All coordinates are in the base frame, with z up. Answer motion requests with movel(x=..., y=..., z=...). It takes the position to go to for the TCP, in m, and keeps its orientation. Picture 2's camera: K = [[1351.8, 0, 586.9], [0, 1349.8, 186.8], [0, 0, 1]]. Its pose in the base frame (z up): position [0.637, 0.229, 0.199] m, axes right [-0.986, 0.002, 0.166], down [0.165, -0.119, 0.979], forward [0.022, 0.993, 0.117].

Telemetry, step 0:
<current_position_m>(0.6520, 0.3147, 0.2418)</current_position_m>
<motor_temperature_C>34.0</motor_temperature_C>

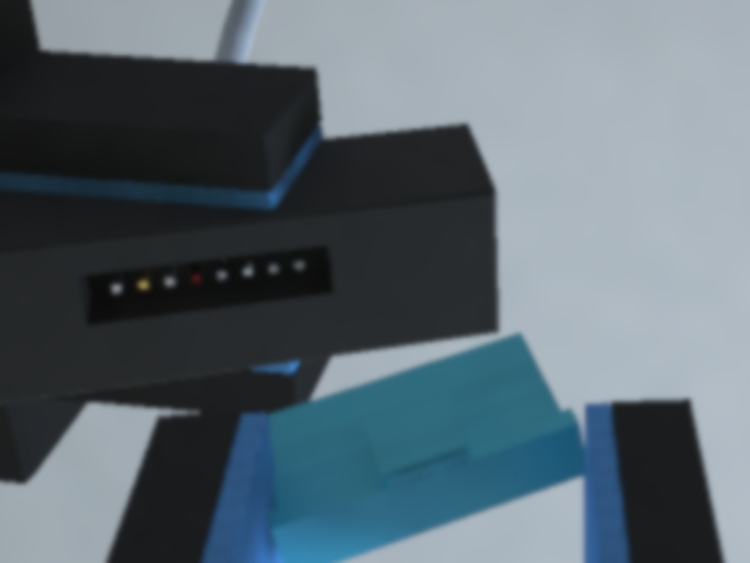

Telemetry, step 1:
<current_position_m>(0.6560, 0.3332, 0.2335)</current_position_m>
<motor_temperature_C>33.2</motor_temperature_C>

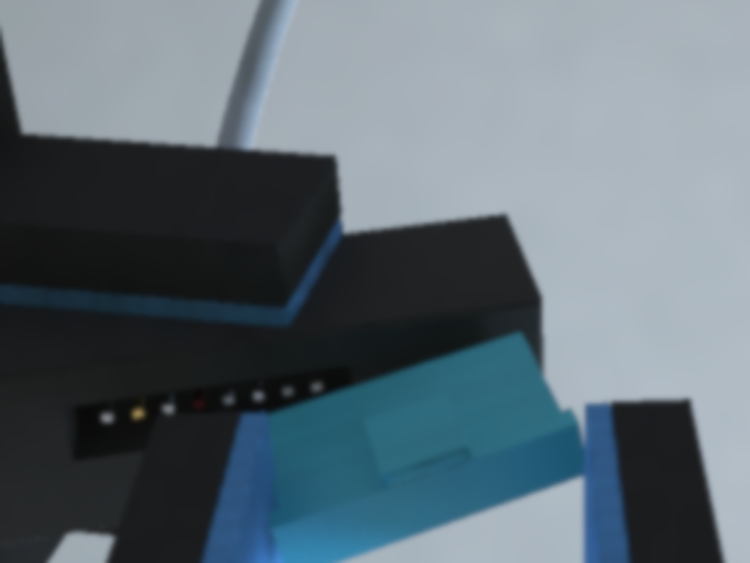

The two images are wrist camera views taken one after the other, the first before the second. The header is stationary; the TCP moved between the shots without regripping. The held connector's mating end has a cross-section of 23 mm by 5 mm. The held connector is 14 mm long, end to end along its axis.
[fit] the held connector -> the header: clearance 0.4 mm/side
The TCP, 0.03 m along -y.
movel(x=0.6560, y=0.3032, z=0.2335)
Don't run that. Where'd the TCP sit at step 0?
(0.6520, 0.3147, 0.2418)
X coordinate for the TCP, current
0.6560
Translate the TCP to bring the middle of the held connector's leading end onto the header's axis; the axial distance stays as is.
movel(x=0.6710, y=0.3297, z=0.2331)
